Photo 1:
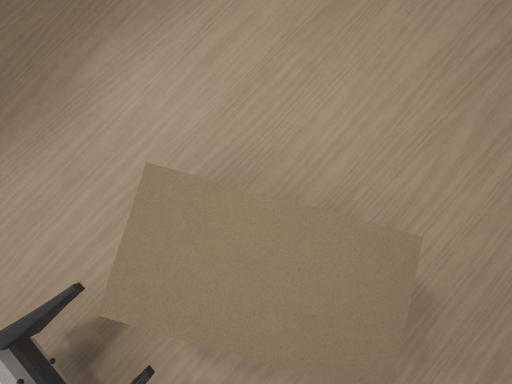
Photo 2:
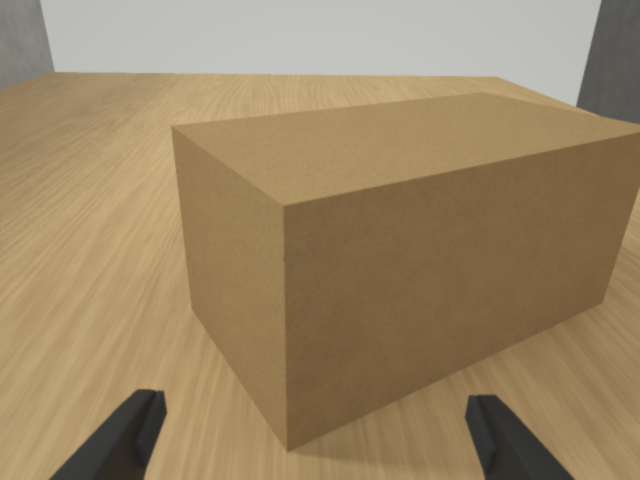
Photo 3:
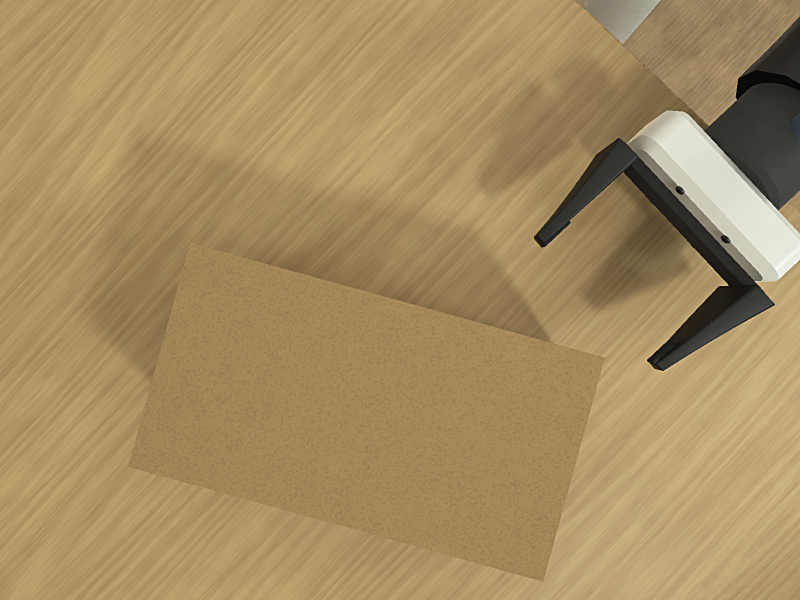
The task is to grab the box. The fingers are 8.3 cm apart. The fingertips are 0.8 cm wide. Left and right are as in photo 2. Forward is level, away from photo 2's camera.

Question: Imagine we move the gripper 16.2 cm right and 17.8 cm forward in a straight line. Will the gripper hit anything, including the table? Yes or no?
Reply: Yes
